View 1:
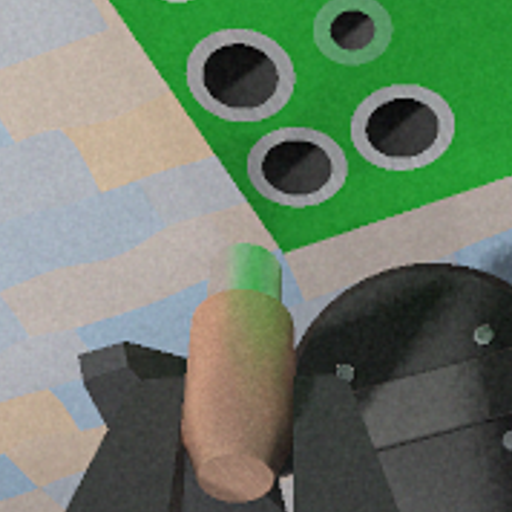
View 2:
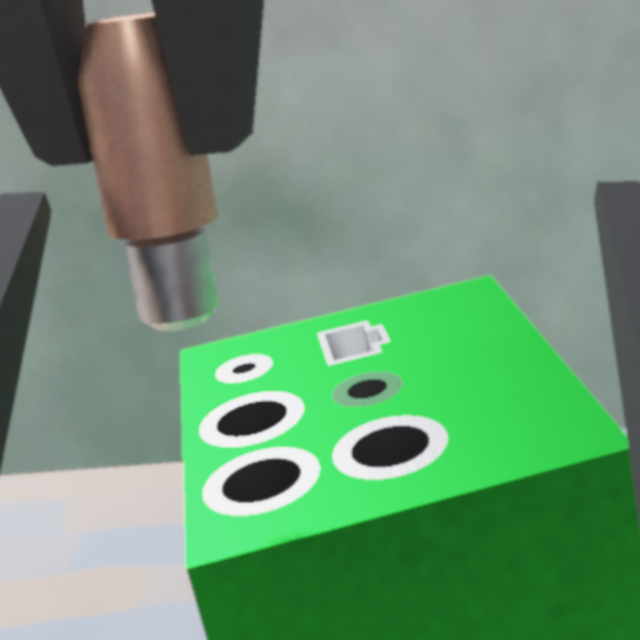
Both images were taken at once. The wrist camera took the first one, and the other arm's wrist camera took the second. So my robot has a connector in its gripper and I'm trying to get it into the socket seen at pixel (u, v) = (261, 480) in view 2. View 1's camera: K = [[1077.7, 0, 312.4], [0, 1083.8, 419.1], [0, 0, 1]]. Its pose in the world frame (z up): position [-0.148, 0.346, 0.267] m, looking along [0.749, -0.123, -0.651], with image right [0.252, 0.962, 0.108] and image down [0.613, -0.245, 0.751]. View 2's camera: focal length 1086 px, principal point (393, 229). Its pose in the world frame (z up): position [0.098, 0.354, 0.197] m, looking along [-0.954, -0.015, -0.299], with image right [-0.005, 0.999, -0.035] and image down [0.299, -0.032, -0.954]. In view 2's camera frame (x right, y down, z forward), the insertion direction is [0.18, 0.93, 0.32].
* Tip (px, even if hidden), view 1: (245, 265)
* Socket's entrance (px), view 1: (297, 168)
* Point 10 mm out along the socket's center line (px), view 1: (295, 208)
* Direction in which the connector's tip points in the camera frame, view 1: [-0.01, -0.74, 0.67]
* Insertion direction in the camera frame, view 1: [0.02, -0.80, 0.60]
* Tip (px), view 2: (181, 320)
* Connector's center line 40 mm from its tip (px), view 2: (127, 31)
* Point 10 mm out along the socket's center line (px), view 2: (245, 418)
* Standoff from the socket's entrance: 24.8 mm
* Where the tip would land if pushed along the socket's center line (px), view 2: (221, 473)
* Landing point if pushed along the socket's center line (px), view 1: (254, 158)
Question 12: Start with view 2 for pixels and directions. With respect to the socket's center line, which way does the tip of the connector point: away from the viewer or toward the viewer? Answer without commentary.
Toward
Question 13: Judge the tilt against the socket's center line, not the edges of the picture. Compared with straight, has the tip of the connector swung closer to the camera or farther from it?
closer
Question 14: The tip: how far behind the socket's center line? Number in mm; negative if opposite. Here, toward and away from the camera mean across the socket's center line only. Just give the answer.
5.0
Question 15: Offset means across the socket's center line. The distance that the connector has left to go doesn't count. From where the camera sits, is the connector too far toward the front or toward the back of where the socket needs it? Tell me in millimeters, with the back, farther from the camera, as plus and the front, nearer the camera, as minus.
+5.0 mm
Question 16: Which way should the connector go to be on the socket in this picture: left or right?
right
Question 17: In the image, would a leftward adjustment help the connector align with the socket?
No
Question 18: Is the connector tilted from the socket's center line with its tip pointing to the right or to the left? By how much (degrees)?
Left, 4 deg
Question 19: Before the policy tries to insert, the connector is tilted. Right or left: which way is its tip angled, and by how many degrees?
Left, 4 degrees
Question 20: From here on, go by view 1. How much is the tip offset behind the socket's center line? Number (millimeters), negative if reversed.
-1.2
